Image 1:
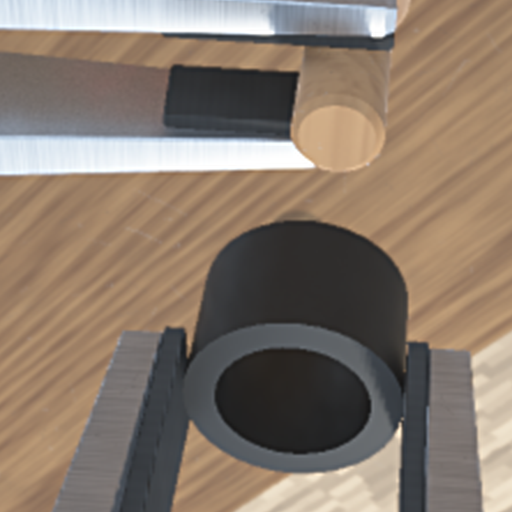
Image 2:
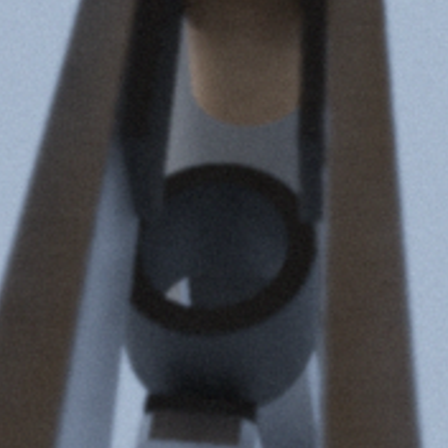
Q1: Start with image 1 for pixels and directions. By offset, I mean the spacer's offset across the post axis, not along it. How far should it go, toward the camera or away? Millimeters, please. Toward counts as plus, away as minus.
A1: +5.5 mm
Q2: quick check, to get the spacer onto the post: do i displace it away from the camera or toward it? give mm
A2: toward the camera, 5.5 mm
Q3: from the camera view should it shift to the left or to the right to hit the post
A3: to the right
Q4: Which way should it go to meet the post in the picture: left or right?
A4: Right
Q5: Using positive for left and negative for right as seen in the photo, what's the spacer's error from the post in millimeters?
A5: +1.2 mm
